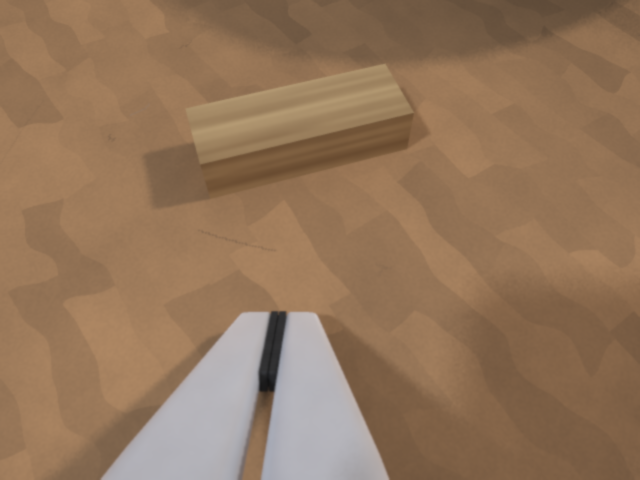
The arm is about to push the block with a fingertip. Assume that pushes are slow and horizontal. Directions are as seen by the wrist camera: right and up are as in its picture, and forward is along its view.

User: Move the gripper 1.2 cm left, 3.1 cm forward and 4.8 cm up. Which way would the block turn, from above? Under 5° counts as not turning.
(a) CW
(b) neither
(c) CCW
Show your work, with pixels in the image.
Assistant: The push goes from [279, 318] to [246, 130].
In the image, it goes mostly up.
The center of mass is at [300, 129].
The push's line passes left of the center of mass.
Pushing up, left of the center of mass, turns it clockwise.
Answer: a

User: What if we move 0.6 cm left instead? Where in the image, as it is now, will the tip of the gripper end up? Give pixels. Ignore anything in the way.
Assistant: [252, 319]

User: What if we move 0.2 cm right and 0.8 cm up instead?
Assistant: [287, 283]

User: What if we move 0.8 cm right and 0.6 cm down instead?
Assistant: [314, 347]
